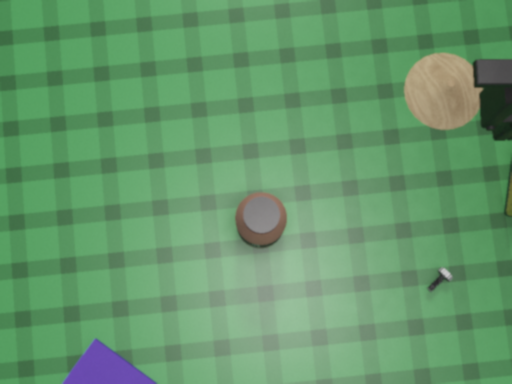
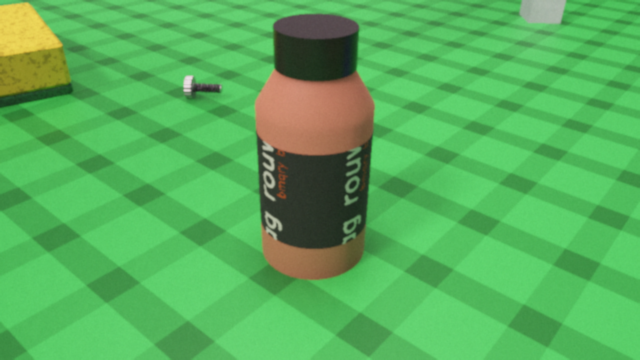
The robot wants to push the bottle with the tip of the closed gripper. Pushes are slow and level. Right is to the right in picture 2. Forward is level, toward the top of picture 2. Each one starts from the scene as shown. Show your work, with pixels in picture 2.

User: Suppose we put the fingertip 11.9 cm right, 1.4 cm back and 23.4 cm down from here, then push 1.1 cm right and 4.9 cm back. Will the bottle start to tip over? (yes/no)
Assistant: Center of mass: (314, 160)
Path: (313, 147) to (338, 204)
The push is 1.3 cm up, and the edge of the base is 2.1 cm past the center of mass.
Tipping takes table friction over about 1.6, and most tables have less.
Answer: no

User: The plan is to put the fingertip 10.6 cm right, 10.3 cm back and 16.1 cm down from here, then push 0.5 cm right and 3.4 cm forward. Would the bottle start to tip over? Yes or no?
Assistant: Center of mass: (314, 160)
Path: (266, 72) to (290, 35)
The push is 8.6 cm up, and the edge of the base is 2.1 cm past the center of mass.
Tipping takes table friction over about 0.2, and most tables have more.
Answer: Yes

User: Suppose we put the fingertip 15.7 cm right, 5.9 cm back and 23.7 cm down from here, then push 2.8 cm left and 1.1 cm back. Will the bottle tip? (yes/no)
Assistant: Center of mass: (314, 160)
Path: (401, 207) to (336, 222)
The push is 1.0 cm up, and the edge of the base is 2.1 cm past the center of mass.
Tipping takes table friction over about 2.1, and most tables have less.
Answer: no
